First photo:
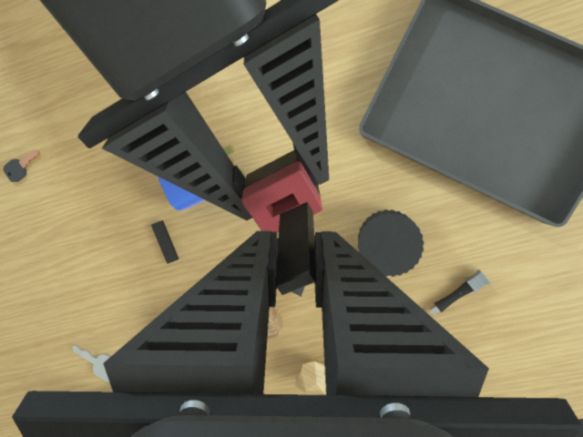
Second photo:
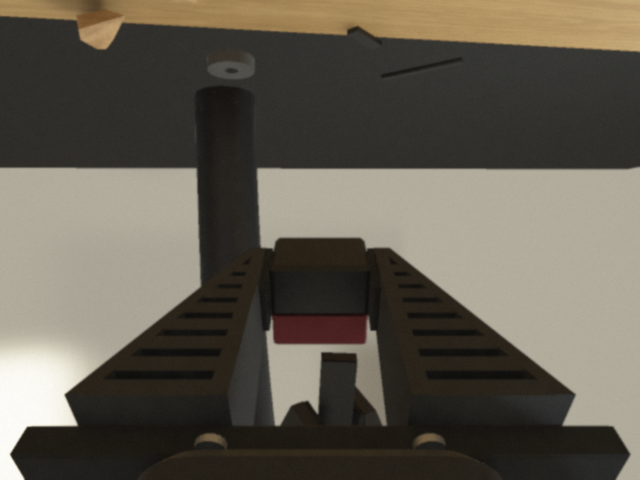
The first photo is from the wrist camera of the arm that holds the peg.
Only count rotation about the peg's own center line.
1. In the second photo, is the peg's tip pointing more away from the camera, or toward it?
Toward
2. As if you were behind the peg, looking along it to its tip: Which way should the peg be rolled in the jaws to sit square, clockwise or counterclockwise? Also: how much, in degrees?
Clockwise, 28.5°
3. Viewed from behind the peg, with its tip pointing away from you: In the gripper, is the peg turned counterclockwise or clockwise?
Counterclockwise
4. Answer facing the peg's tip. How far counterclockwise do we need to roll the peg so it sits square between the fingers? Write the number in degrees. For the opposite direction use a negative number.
28.5
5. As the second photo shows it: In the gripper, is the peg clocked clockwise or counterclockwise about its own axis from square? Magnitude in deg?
Clockwise, 28.5°
